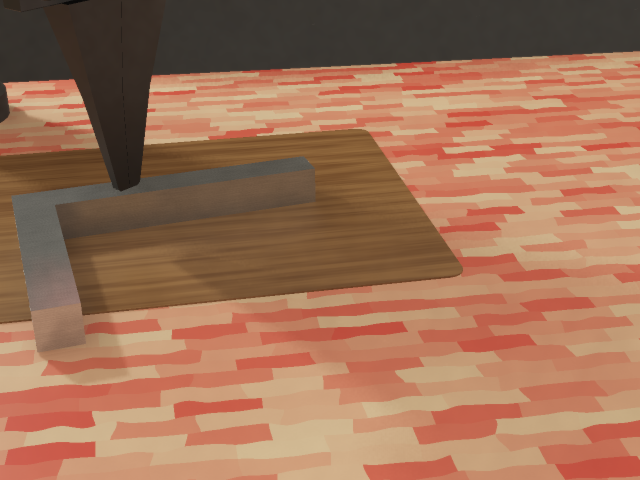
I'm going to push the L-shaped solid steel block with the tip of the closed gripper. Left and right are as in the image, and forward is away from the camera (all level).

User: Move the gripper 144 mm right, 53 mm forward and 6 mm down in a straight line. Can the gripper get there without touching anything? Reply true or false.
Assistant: true
